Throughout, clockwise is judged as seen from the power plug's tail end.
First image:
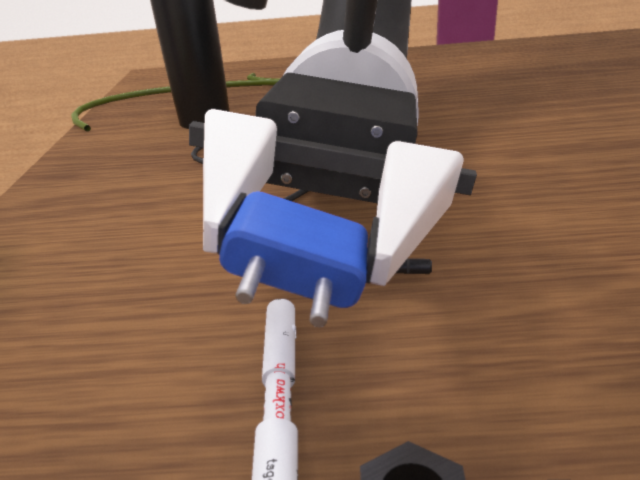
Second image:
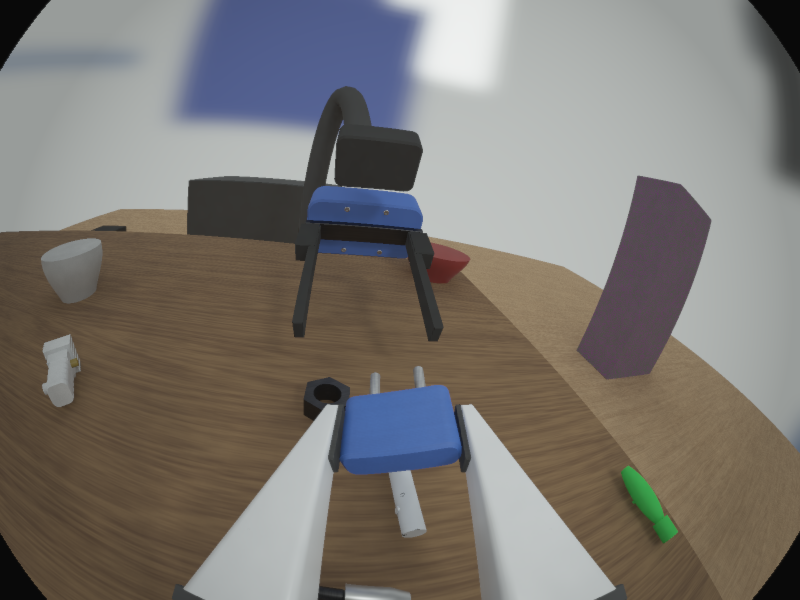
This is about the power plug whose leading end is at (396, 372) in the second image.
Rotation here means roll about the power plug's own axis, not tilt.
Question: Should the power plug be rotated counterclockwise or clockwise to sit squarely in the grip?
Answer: Clockwise
